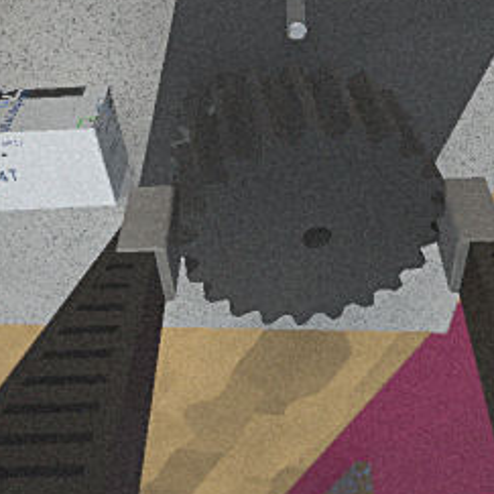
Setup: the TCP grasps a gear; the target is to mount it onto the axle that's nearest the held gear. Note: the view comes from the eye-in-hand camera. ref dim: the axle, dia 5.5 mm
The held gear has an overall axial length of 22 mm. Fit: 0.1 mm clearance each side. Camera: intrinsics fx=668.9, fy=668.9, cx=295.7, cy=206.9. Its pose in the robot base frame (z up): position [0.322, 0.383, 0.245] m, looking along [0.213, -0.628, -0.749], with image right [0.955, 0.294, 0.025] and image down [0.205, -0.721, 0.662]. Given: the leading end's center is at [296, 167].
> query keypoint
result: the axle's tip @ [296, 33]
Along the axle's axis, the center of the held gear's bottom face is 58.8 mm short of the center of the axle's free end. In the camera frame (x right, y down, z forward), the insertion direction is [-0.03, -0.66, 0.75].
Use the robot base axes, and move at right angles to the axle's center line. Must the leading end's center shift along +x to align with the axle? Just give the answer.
yes

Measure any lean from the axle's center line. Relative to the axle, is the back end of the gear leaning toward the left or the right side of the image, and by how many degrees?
Toward the right side, 9.1 degrees

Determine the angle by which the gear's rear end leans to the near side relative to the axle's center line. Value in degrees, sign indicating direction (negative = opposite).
-0.7

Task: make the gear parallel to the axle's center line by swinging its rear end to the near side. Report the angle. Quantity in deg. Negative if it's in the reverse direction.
0.7

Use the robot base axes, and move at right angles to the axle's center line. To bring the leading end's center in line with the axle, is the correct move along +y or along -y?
+y

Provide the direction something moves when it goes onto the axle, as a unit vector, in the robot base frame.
[0.00, 0.00, -1.00]

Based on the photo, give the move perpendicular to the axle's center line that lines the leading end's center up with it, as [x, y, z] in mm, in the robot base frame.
[1.2, 2.1, 0.0]

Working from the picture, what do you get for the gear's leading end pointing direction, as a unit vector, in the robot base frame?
[-0.15, -0.04, -0.99]

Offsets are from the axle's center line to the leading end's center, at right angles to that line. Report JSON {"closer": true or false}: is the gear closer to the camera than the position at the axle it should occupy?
{"closer": false}

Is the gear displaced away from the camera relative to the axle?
Yes

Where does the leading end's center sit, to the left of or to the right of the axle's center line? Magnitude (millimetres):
left, 1.8 mm

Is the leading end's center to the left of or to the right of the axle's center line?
left

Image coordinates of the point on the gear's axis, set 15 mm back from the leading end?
[309, 214]

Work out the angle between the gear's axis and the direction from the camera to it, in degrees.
39.6°

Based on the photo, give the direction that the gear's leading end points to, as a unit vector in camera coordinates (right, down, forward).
[-0.18, -0.65, 0.73]

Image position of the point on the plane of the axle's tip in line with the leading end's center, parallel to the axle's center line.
[290, 38]
